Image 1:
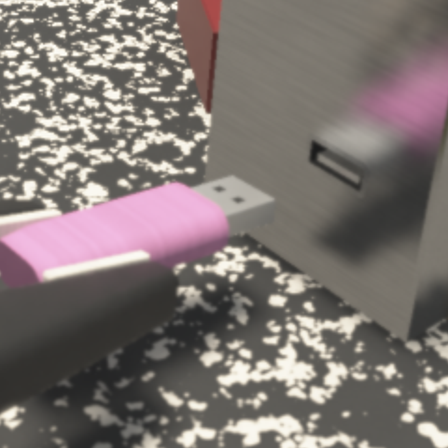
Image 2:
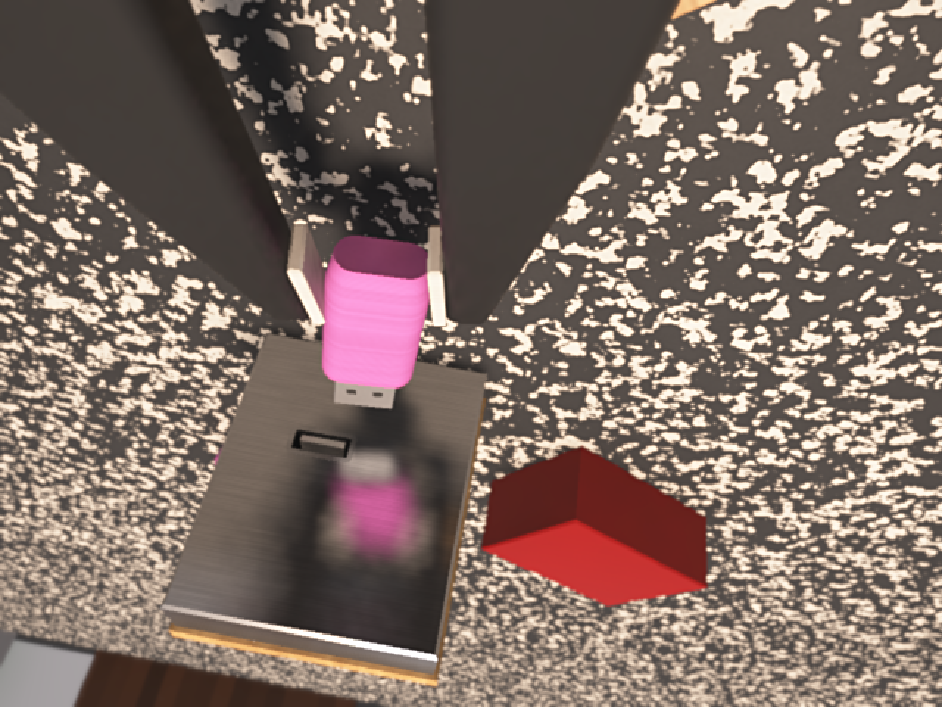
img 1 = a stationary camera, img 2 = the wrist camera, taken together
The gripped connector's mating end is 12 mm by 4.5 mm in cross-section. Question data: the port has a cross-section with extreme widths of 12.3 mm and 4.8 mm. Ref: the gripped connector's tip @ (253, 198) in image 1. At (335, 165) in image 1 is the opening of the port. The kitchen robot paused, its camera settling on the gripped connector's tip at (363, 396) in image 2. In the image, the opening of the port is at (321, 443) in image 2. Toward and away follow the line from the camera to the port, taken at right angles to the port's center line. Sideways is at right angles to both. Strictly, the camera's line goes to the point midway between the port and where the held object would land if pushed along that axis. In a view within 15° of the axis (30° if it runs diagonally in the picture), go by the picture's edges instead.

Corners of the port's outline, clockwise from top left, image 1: (311, 138), (364, 169), (360, 192), (308, 161)
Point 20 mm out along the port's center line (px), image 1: (254, 201)
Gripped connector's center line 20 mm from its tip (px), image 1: (161, 227)
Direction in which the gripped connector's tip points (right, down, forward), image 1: [0.81, -0.17, 0.57]
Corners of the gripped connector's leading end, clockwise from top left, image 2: (336, 383), (393, 390), (391, 409), (333, 402)
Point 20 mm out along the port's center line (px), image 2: (314, 396)
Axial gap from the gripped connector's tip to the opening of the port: 11.6 mm
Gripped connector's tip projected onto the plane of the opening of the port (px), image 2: (365, 423)
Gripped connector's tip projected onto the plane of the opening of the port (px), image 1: (298, 178)
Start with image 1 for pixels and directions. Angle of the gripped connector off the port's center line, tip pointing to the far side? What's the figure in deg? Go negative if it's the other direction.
-3
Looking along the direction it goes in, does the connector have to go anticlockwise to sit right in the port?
No
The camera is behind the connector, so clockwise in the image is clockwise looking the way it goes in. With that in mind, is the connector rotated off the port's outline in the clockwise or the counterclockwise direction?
It's rotated off in the counterclockwise direction.
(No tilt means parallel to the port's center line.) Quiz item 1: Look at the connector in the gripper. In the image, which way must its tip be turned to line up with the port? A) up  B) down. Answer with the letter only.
A
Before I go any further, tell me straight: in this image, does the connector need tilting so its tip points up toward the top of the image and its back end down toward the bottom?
Yes
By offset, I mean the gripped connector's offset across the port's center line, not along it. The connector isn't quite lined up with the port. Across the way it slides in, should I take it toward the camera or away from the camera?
toward
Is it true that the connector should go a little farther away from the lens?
No
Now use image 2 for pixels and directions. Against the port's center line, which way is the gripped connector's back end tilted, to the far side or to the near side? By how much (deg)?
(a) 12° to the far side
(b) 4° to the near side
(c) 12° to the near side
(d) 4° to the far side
b
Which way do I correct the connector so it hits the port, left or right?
left
